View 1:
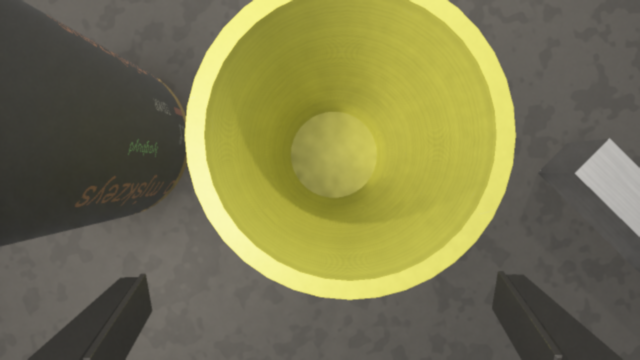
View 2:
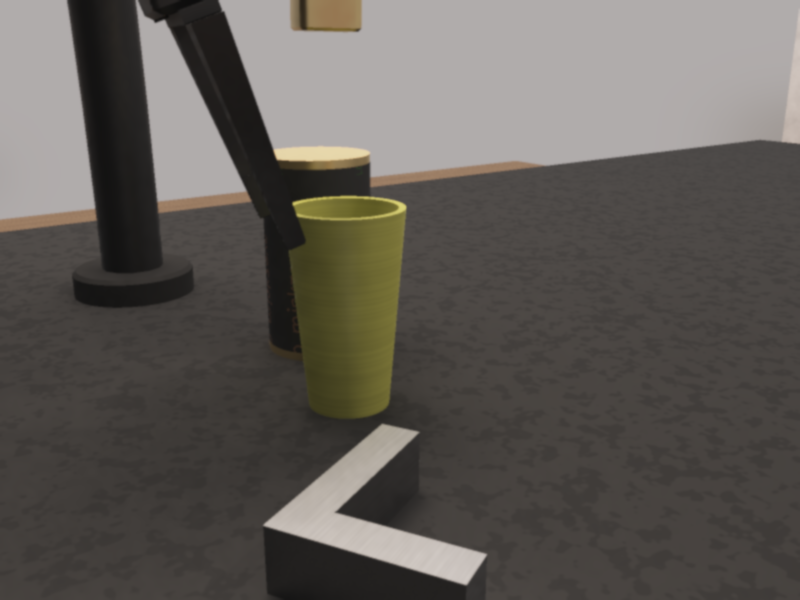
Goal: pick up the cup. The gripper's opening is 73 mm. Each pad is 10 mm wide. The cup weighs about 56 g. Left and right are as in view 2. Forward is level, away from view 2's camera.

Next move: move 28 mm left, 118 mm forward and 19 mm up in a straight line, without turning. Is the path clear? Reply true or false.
false
